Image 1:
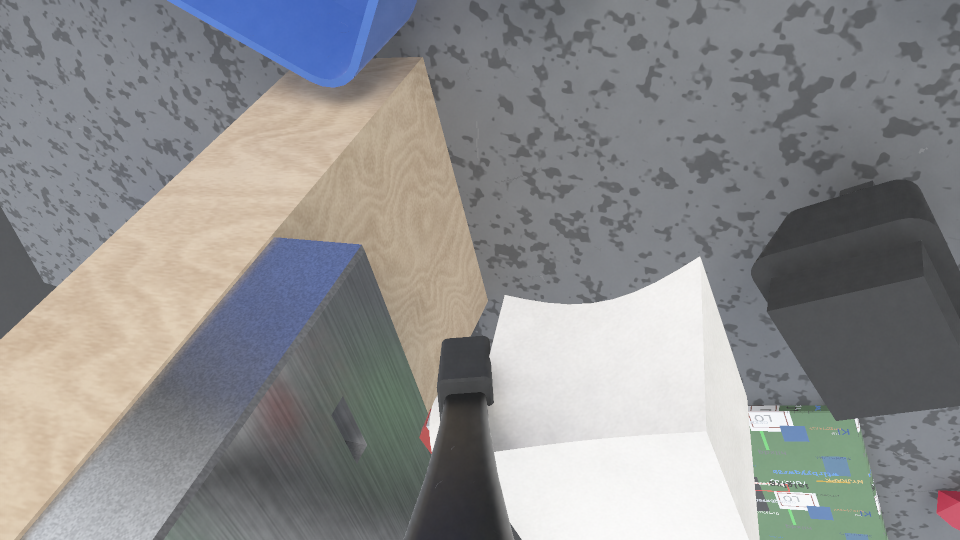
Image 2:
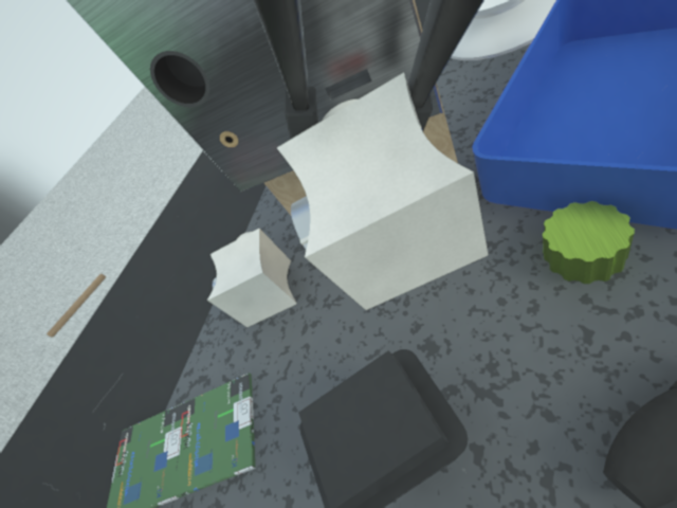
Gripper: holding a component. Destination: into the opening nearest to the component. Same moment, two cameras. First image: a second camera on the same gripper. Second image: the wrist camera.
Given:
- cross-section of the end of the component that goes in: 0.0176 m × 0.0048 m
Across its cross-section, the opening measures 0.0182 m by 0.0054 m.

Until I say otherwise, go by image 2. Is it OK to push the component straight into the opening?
No. Swing the component's back end 16 degrees left and 3 degrees toward the camera, pivoting on its tip. Move the component 1.4 mm right and 2.7 mm toward the camera. Then slide it straight in.
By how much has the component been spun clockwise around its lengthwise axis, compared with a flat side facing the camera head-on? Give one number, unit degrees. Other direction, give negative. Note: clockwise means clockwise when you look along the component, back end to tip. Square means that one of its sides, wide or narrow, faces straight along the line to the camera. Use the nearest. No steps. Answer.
-3
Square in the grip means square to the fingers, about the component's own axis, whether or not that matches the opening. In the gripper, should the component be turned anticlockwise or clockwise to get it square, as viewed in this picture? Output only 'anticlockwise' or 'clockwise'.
clockwise
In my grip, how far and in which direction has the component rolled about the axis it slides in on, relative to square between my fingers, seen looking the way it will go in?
25° counterclockwise
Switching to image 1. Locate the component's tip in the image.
(428, 444)
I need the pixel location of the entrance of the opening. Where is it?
(350, 430)
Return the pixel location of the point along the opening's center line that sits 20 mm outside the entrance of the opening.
(428, 446)
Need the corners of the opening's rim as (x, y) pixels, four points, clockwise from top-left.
(342, 395), (367, 445), (356, 464), (331, 415)
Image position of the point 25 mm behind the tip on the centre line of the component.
(533, 433)
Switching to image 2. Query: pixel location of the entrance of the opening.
(348, 84)
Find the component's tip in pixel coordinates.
(344, 117)
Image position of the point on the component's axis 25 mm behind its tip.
(364, 161)
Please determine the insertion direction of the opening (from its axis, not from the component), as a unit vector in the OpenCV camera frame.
[0.02, -0.79, 0.62]
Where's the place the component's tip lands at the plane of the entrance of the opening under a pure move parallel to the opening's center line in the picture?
(344, 91)
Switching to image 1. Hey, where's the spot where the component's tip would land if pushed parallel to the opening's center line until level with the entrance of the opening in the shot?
(357, 430)
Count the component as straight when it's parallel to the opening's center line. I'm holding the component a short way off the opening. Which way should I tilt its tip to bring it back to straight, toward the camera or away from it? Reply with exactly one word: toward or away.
toward
